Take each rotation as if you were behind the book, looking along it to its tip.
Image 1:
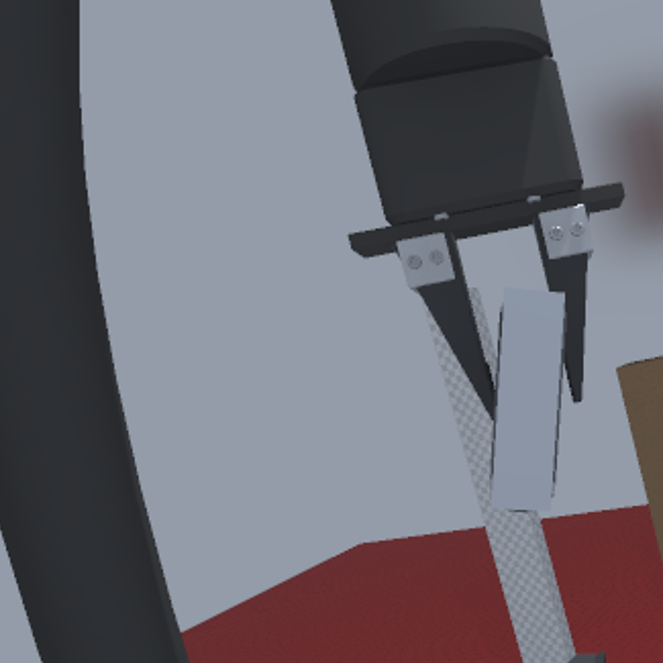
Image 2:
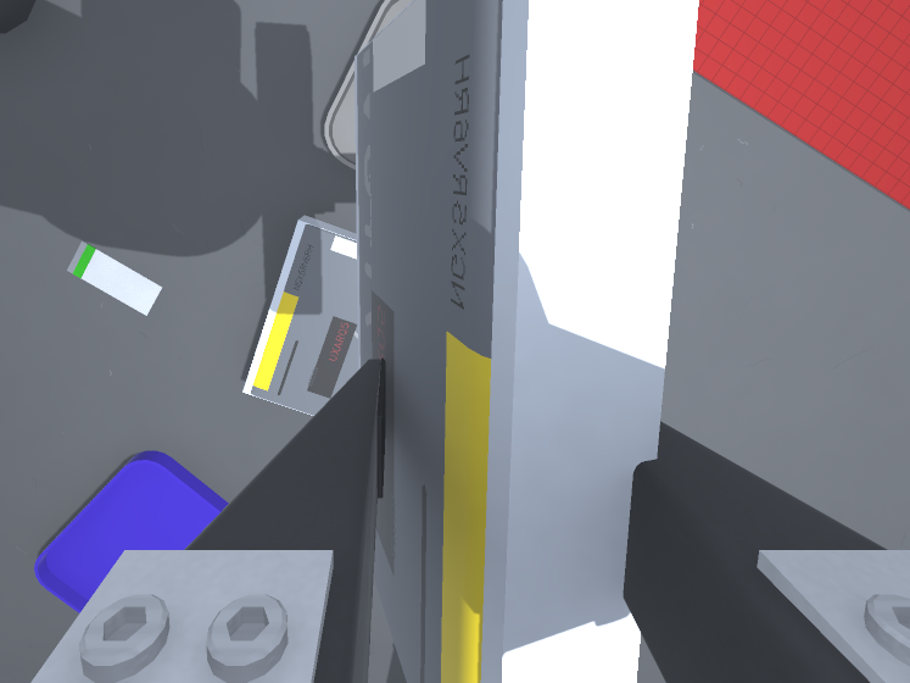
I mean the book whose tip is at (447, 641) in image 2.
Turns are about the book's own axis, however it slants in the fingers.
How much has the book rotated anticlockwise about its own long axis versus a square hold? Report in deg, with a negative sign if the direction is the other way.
+17
